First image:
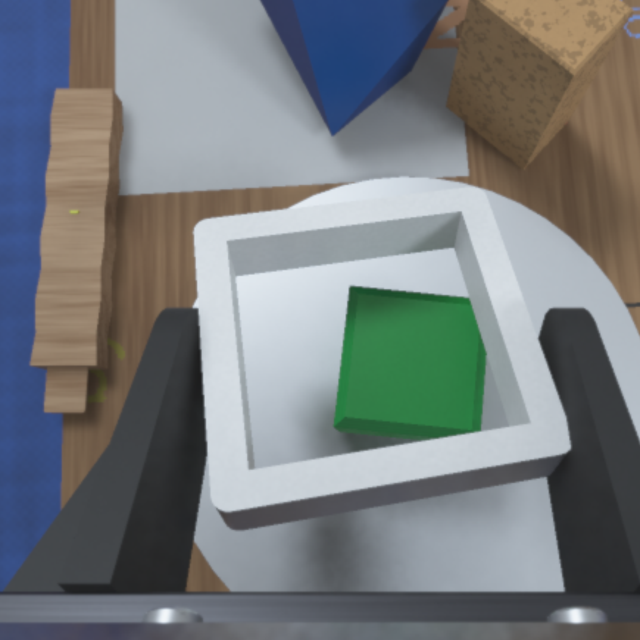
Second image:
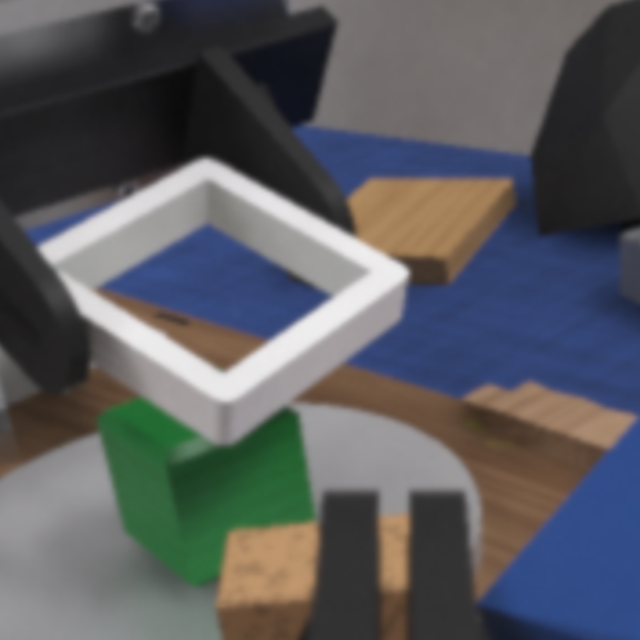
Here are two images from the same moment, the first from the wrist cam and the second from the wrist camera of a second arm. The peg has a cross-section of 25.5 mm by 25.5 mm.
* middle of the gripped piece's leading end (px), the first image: (366, 357)
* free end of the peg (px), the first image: (414, 360)
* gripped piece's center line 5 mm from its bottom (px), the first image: (367, 340)
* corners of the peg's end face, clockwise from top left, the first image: (358, 293), (481, 306), (471, 430), (344, 416)
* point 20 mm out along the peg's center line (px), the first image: (422, 341)
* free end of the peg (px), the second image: (194, 406)
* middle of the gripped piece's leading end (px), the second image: (214, 314)
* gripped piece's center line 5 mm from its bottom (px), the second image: (214, 289)
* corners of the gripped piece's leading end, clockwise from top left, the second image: (11, 311), (205, 201), (406, 316), (224, 451)
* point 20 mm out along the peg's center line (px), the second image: (171, 294)
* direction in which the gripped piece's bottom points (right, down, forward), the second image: [-0.12, 0.66, 0.74]
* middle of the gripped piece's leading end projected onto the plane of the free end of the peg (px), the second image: (227, 386)
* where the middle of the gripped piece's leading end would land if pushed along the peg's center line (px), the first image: (367, 368)

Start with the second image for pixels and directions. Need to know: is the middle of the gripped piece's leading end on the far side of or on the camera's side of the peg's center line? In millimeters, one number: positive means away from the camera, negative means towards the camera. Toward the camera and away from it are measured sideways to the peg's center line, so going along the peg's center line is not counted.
+5.4

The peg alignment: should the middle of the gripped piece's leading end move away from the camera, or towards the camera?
towards

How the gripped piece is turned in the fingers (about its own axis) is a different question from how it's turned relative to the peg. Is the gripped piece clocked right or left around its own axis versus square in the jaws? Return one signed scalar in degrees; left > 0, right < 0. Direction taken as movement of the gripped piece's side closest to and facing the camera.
-11

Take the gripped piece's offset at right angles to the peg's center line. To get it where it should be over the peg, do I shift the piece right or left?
left

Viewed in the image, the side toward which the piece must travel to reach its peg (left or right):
Left

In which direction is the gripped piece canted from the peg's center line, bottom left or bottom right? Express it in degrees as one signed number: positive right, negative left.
-9

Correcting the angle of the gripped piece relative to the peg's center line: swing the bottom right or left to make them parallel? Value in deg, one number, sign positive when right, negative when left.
+9

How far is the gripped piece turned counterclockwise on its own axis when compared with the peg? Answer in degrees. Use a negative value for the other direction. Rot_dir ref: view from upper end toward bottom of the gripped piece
+16

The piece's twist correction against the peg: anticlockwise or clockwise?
The twist correction is clockwise.

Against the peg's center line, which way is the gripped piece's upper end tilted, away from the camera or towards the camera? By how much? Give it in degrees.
towards, 18 degrees

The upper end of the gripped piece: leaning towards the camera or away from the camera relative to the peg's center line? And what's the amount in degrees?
towards, 18 degrees

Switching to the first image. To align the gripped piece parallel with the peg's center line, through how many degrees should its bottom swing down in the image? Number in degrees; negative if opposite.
-21
